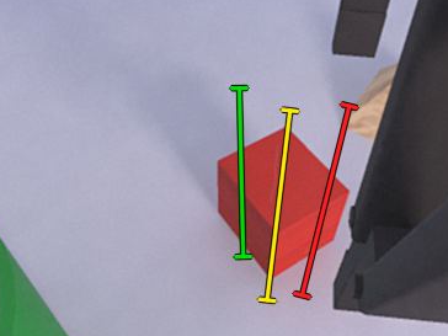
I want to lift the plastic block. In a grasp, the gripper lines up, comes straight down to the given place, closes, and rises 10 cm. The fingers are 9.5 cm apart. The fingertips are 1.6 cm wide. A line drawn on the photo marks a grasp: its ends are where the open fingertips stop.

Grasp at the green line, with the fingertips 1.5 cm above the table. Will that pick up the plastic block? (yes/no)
no
